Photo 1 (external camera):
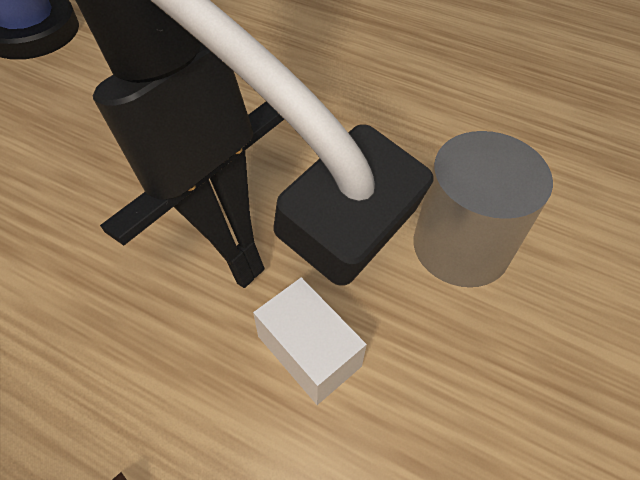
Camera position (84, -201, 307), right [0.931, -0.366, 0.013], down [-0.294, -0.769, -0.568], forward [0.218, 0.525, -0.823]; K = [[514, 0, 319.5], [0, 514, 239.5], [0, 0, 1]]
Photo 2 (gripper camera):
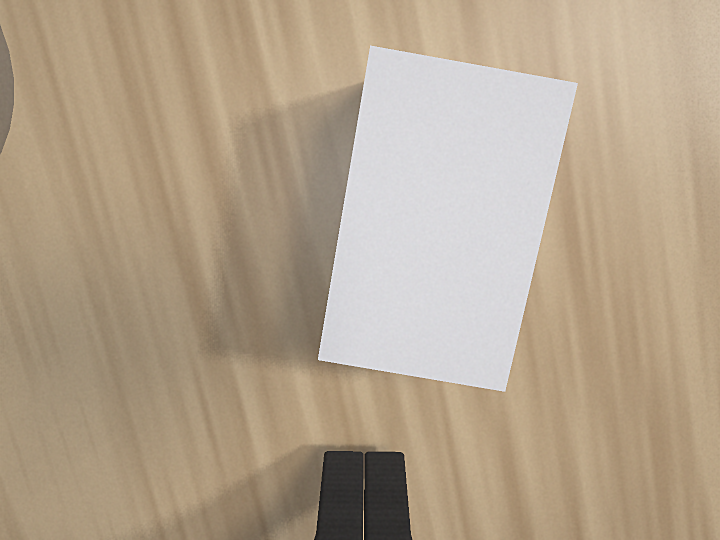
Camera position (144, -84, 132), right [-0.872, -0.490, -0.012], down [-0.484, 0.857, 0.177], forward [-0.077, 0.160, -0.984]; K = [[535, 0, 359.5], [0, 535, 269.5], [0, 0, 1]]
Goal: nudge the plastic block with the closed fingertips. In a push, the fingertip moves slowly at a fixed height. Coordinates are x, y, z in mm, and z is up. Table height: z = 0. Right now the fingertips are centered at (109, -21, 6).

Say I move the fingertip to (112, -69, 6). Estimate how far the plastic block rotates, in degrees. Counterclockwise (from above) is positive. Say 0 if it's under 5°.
13
